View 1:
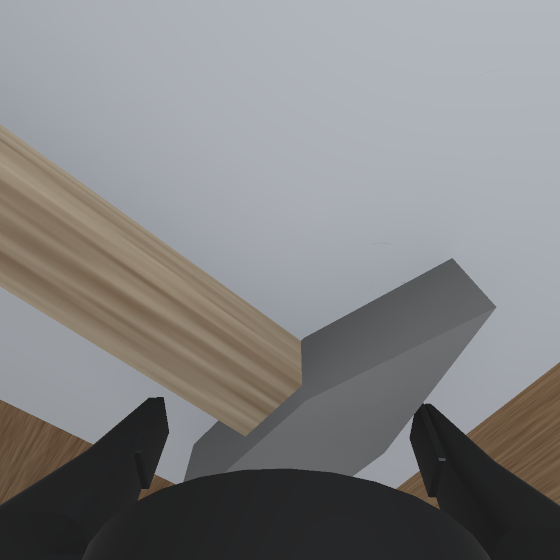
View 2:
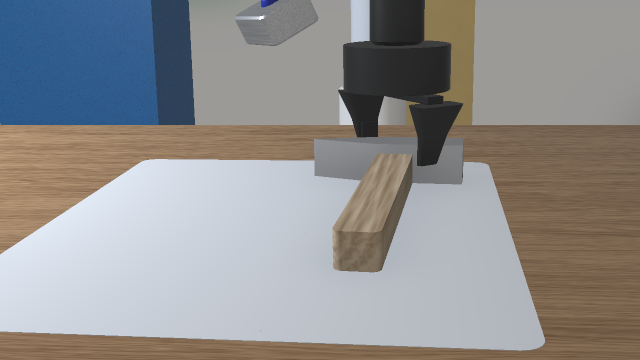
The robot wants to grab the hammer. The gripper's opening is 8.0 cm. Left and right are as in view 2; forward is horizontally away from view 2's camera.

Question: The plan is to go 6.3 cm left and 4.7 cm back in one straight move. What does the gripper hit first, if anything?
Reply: The hammer
